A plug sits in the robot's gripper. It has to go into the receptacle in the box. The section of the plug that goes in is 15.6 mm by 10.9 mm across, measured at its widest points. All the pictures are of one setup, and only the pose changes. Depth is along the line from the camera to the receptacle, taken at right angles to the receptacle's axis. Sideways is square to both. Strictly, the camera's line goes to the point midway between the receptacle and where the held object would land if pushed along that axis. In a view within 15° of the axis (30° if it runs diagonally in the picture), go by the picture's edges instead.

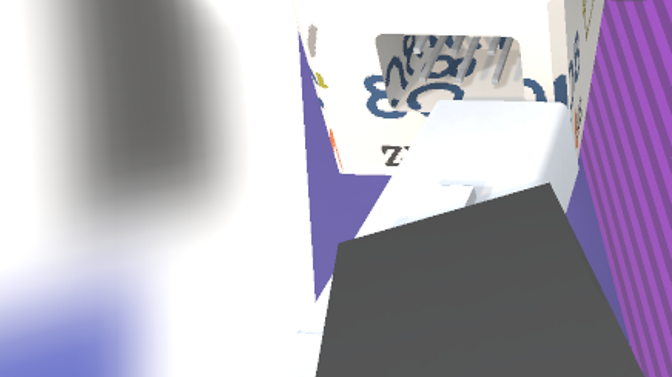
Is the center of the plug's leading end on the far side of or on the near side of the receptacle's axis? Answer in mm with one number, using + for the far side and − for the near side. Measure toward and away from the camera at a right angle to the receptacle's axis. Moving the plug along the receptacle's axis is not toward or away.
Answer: 5.2

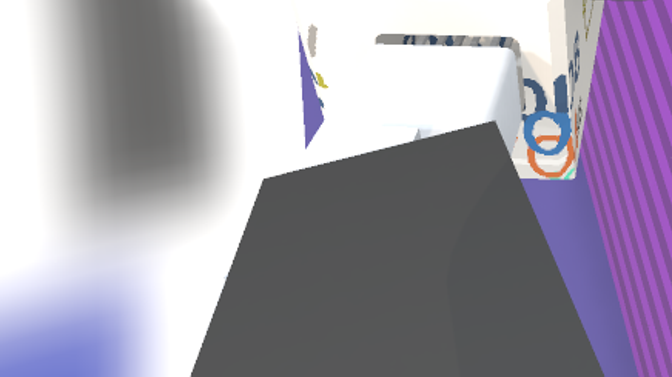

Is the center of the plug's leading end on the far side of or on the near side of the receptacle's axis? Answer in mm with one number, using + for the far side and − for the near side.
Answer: 0.0

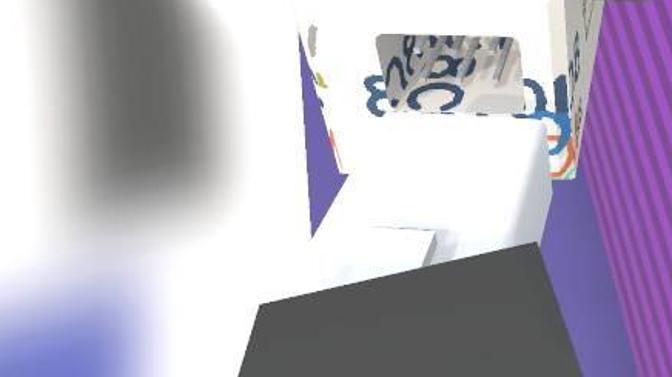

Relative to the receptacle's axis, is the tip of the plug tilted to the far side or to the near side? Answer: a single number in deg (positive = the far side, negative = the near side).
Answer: -2

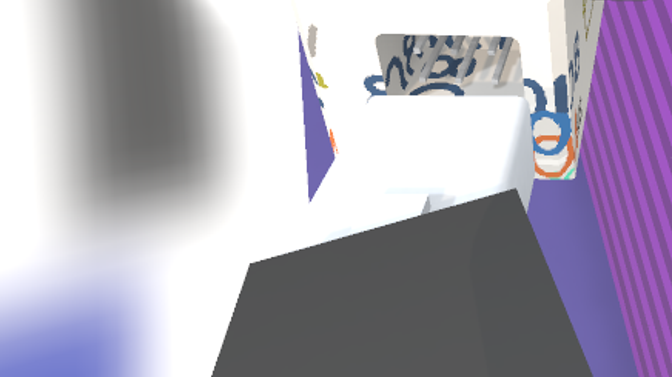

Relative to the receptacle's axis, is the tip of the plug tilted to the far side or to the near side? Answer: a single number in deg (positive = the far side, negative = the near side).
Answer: 2

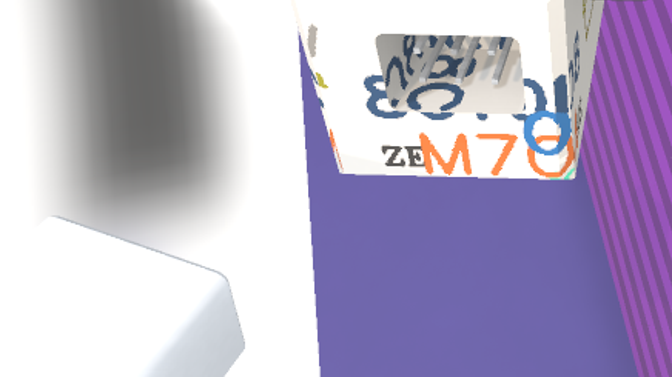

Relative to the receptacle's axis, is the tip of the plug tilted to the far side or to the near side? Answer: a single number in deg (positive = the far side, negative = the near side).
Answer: -7

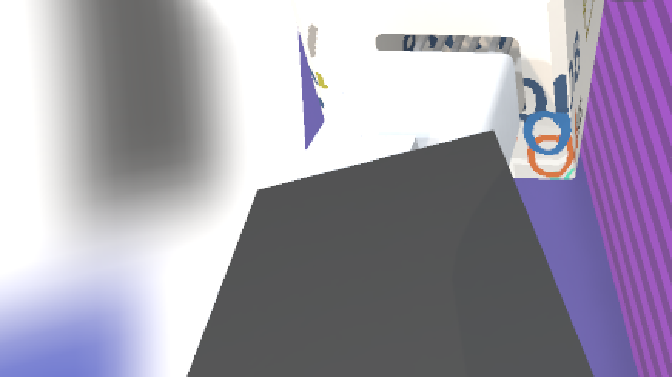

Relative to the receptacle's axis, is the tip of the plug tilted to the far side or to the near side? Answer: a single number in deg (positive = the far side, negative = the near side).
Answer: 0

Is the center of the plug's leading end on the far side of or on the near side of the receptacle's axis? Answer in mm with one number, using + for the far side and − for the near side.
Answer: -0.1

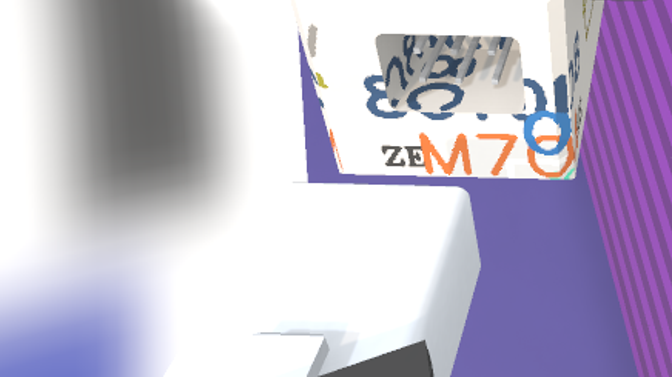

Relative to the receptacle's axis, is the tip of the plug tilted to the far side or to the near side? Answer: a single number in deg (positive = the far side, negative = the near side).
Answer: 0

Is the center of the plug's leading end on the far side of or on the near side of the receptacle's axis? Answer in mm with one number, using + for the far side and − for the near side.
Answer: 0.0

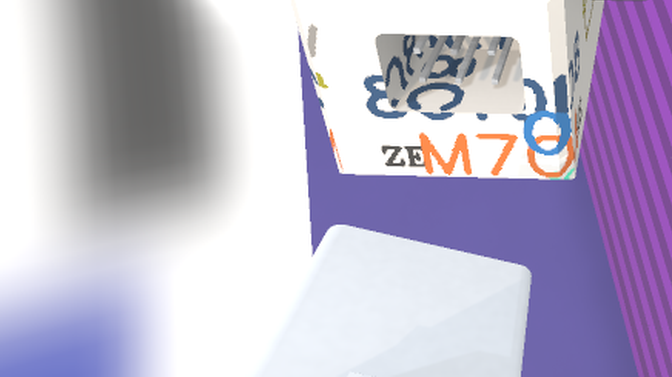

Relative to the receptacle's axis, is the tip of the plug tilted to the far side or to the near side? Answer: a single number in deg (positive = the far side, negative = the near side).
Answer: 18

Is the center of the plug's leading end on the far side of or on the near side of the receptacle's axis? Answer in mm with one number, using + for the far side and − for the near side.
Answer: -2.3
